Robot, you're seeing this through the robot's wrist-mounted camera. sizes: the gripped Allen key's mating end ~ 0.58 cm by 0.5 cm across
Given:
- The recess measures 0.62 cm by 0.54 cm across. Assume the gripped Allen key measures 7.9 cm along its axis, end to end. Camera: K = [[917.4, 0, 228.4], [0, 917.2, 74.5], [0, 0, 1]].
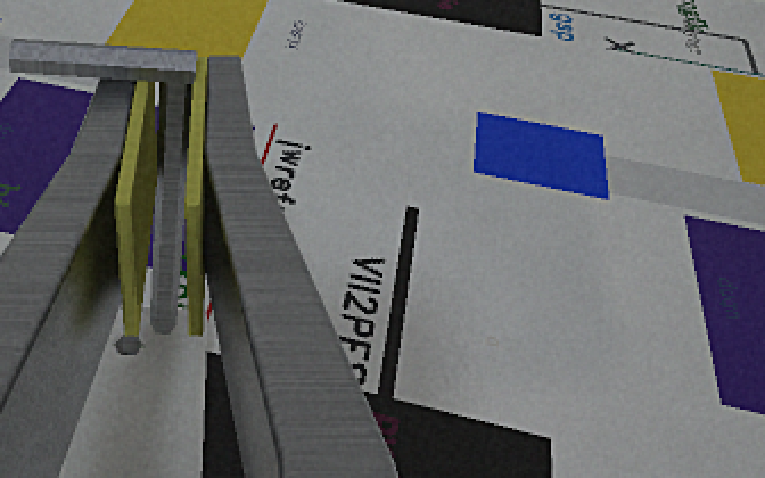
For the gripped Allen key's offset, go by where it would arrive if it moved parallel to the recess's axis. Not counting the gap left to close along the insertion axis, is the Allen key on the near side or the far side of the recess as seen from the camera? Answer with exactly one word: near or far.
far
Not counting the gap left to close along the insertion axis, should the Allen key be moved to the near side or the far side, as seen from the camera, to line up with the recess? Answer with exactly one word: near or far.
near
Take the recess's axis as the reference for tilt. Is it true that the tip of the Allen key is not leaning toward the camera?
Yes
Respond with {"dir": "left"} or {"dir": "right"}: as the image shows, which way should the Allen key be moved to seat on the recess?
{"dir": "left"}
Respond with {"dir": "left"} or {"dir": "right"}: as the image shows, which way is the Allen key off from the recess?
{"dir": "right"}
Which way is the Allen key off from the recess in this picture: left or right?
right
